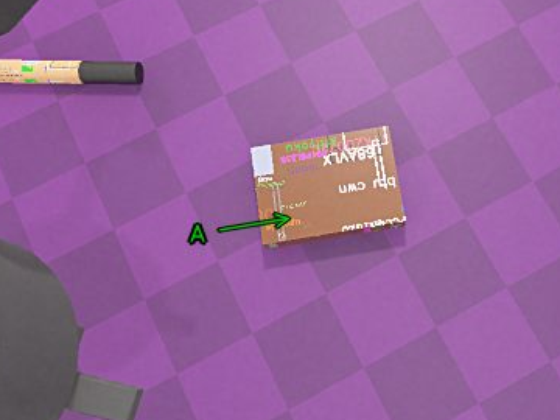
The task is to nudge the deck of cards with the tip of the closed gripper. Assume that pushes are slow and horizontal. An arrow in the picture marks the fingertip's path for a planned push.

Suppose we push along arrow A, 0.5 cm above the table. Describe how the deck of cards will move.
It slides, and turns counterclockwise by about 10° (seen from above).
